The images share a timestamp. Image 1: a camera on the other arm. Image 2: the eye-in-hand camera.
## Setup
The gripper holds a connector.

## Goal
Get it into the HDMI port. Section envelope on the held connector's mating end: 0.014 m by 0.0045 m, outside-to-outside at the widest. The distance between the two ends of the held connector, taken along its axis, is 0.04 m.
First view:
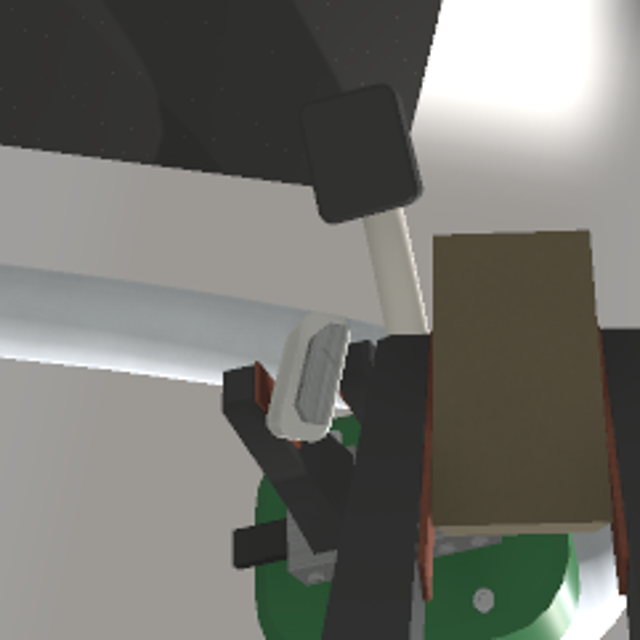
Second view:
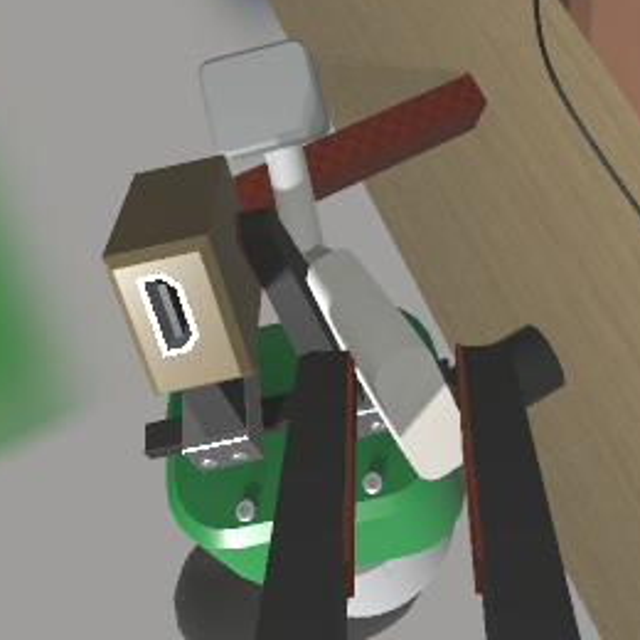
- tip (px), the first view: (322, 371)
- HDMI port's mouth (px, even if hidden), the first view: (523, 389)
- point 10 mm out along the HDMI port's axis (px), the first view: (523, 400)
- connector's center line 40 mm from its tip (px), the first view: (296, 382)
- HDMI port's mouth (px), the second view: (169, 314)
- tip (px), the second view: (332, 280)
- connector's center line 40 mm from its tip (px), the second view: (424, 414)
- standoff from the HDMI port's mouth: 7.0 mm
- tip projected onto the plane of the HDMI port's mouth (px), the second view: (331, 255)
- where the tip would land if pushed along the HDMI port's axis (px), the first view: (313, 362)
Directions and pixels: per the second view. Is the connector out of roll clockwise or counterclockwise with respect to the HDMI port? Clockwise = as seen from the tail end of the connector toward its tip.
counterclockwise
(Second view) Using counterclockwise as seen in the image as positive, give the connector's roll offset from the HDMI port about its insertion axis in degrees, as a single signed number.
10
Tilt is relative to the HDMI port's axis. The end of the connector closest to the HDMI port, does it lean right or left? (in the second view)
It leans left.
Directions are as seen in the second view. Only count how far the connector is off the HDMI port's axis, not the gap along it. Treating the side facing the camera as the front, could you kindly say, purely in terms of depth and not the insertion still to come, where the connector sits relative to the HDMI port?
In front of it
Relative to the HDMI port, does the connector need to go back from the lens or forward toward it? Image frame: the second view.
Back from the lens, 14.6 mm.
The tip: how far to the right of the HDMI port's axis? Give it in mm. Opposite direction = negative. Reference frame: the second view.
+26.2
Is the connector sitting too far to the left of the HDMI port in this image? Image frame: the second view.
No
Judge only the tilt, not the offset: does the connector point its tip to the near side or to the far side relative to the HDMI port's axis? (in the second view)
far side
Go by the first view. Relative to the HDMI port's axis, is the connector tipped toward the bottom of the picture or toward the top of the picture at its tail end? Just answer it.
up
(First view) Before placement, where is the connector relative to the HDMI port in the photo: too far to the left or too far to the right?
It's too far to the left.
